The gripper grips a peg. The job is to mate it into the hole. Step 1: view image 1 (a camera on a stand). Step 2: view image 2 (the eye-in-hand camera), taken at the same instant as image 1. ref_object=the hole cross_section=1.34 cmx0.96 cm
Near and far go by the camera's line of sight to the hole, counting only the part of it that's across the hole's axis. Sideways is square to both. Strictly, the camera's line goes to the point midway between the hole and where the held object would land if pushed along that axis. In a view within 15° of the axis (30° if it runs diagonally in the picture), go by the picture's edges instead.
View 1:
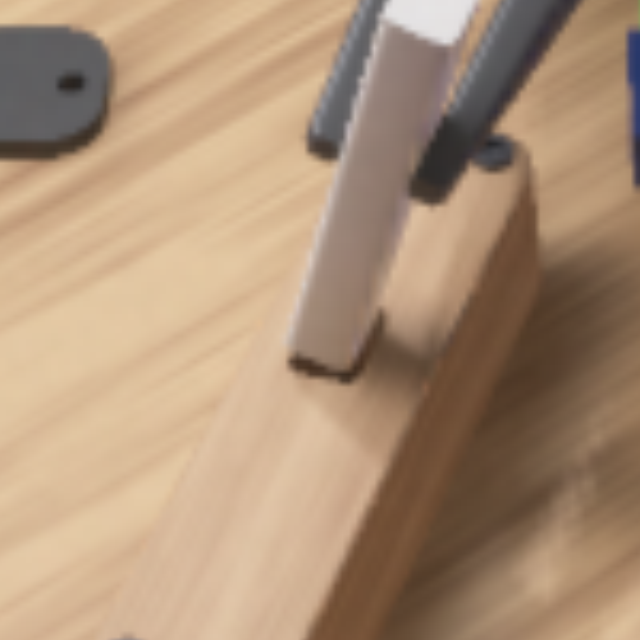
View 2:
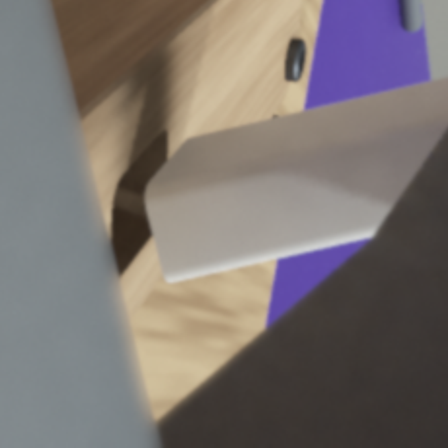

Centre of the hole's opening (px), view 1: (338, 340)
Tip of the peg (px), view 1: (332, 325)
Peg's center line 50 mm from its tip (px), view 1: (413, 64)
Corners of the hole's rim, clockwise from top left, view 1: (321, 296), (393, 310), (355, 385), (282, 370)
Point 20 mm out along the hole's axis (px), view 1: (320, 227)
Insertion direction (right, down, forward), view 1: [-0.04, 0.65, 0.76]
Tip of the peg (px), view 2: (180, 206)
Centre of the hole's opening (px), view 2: (139, 204)
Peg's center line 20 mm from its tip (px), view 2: (394, 156)
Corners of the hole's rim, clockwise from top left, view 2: (170, 122), (163, 221), (105, 297), (113, 184)
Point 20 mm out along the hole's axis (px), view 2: (361, 223)
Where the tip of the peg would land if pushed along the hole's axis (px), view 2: (142, 203)
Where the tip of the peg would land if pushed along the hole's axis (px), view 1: (335, 344)
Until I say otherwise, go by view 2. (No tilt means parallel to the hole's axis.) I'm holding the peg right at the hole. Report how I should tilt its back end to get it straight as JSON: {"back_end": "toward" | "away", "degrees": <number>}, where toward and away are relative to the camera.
{"back_end": "away", "degrees": 8}
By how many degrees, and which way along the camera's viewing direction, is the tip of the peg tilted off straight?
8° away from the camera
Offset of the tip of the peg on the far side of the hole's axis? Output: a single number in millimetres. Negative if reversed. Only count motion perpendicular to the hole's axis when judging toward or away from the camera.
+1
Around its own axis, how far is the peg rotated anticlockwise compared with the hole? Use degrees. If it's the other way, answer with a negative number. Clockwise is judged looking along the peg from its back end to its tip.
0
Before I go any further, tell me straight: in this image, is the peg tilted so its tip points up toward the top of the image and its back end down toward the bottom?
No
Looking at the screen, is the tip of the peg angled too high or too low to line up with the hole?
Too low
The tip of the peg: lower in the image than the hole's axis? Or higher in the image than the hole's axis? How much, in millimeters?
0 mm
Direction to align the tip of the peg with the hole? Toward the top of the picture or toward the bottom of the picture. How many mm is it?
0 mm
